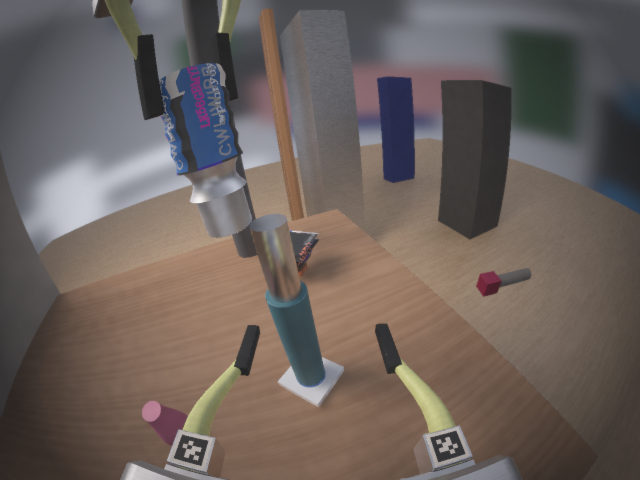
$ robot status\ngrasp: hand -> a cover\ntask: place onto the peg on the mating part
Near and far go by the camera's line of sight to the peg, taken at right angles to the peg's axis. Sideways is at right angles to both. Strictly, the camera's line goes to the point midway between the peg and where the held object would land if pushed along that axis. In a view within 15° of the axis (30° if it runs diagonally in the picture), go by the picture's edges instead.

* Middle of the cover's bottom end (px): x=229, y=225
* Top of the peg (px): x=268, y=222
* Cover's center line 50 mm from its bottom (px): x=200, y=129
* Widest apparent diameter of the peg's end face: 38 px
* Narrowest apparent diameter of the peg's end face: 16 px
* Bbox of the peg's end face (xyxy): [249, 213, 286, 231]
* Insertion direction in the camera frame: [0.12, 0.86, 0.50]
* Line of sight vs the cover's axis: 69 degrees
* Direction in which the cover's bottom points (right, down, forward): [0.16, 0.85, 0.50]
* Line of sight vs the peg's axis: 66 degrees
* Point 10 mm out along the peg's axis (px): x=263, y=204
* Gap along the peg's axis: 4.4 mm
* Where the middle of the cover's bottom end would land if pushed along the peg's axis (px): x=232, y=233
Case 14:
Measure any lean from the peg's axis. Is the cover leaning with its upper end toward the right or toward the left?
Its upper end is leaning toward the left.
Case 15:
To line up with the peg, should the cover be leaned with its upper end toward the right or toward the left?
Its upper end should be leaned toward the right.
